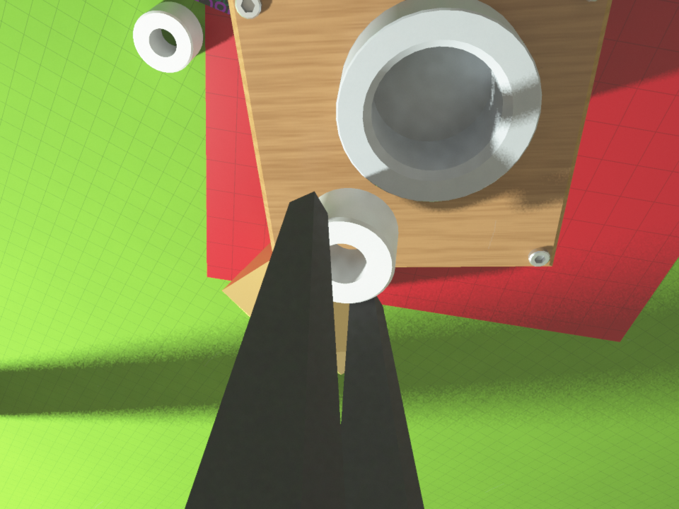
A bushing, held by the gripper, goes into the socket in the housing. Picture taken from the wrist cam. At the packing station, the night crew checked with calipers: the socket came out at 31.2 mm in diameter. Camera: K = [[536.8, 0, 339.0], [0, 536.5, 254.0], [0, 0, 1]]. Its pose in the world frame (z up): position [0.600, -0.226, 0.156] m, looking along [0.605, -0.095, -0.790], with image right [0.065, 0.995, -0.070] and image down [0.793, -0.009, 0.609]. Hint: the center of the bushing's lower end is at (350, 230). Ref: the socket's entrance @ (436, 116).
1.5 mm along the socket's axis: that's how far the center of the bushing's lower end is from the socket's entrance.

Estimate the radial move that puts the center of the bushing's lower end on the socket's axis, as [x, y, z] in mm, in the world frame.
[-31.8, 22.0, 0.0]

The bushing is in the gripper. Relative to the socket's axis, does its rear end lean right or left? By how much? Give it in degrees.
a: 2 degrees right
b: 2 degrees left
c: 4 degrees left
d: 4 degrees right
c

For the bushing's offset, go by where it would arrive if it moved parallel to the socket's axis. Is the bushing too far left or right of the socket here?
left

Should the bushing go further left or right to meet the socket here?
right

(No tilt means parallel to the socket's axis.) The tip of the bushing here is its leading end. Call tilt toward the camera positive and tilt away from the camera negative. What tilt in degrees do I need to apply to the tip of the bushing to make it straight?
+4°

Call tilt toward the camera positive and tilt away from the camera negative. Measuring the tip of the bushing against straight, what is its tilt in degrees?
-4°

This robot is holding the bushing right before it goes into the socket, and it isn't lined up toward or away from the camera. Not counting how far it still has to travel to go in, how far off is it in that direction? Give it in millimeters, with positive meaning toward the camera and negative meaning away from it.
-31.7 mm

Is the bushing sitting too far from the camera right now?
Yes

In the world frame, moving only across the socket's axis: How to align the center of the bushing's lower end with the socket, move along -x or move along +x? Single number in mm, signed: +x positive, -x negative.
-31.8
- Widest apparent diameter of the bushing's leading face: 94 px
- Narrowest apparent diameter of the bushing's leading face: 80 px
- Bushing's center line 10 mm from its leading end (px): (346, 250)
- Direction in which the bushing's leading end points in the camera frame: [0.14, -0.55, 0.83]
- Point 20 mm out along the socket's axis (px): (443, 155)
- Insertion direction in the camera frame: [0.07, -0.61, 0.79]
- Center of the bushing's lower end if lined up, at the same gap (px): (437, 118)
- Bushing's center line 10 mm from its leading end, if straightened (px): (348, 252)
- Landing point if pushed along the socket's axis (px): (351, 227)
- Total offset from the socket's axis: 38.7 mm
